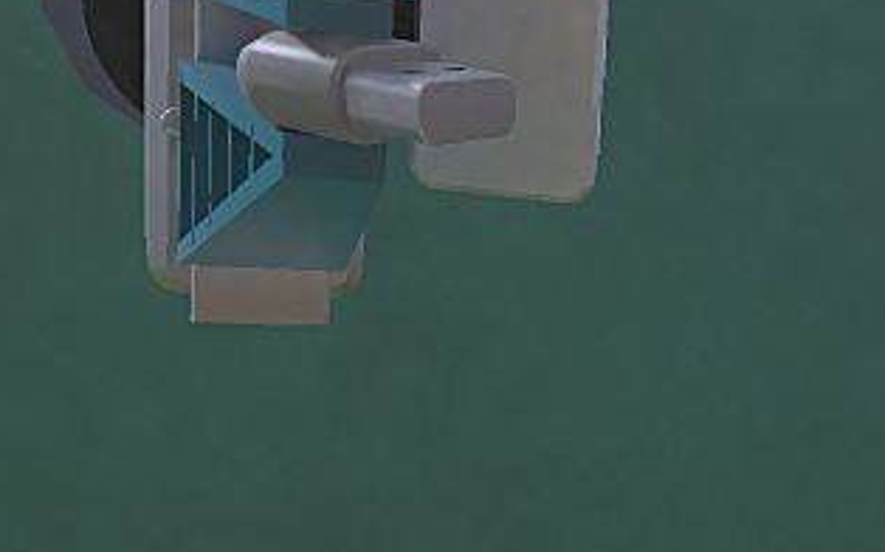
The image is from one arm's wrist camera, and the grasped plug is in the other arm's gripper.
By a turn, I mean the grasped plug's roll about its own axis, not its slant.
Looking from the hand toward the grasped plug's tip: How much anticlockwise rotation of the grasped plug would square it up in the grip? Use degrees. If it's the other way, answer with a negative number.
6
